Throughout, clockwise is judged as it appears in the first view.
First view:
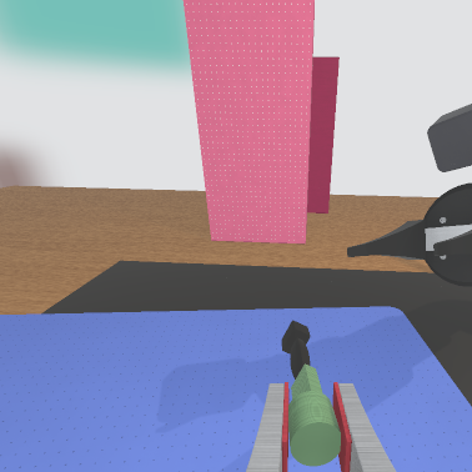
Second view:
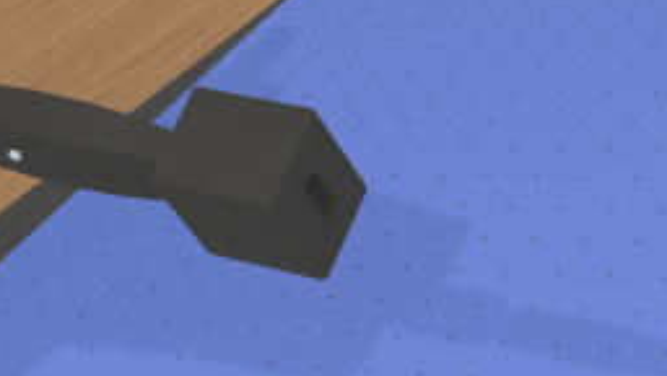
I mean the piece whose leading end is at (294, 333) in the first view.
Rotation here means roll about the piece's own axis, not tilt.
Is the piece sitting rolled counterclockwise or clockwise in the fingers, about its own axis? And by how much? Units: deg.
28 deg clockwise
